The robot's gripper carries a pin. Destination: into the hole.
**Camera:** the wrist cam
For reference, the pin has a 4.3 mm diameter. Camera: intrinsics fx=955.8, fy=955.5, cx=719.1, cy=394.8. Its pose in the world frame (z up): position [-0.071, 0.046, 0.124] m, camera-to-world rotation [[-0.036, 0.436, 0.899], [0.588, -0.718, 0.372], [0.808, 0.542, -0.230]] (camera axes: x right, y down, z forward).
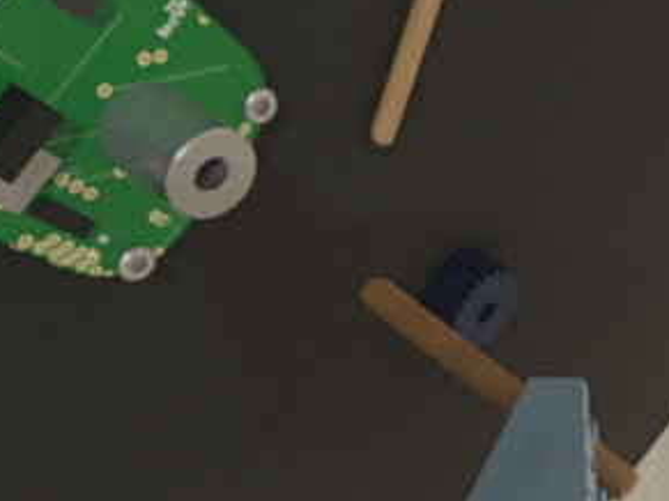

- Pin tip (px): [367, 285]
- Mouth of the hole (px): [214, 176]
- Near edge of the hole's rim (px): [202, 167]
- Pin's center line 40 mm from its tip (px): [598, 465]
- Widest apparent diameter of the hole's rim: 38 px
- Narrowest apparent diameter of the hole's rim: 29 px
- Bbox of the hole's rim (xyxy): [197, 159, 231, 193]
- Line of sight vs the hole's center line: 47.4°
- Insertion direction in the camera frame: [-0.81, -0.54, 0.23]
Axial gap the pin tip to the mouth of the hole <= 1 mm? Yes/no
No
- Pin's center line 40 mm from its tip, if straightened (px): [603, 453]
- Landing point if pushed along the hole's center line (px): [214, 176]
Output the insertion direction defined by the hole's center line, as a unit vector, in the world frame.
[0.00, 0.00, -1.00]
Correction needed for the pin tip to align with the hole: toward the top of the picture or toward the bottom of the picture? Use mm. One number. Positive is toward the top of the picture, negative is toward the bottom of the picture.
0.0
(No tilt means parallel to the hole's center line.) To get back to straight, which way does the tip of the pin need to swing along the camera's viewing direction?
Away from the camera
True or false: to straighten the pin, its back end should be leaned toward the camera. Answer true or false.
true
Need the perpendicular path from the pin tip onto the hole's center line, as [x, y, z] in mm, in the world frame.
[-0.1, 0.0, 0.0]
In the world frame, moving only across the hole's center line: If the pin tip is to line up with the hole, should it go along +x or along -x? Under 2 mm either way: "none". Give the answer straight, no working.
none
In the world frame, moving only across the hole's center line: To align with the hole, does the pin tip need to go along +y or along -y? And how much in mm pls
0.0 mm
